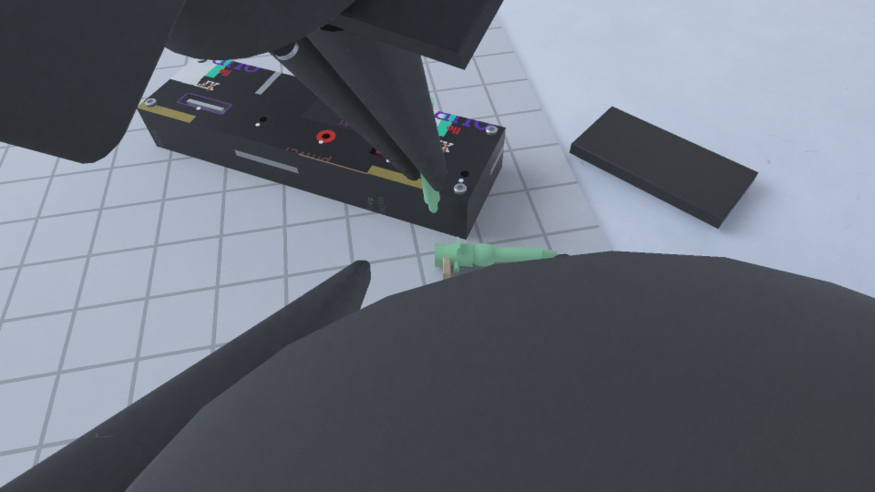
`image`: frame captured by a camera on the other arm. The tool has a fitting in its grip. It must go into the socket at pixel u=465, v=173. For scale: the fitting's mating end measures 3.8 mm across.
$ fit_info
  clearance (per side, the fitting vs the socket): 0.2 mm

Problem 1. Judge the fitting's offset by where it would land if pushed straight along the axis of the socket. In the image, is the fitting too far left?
Yes
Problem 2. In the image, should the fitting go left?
No
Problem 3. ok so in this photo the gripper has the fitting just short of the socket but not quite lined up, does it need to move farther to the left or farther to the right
farther to the right
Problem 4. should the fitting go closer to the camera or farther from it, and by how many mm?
farther from the camera, 23.1 mm
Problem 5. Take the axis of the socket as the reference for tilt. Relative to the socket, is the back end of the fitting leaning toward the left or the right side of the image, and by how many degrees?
Toward the left side, 5 degrees
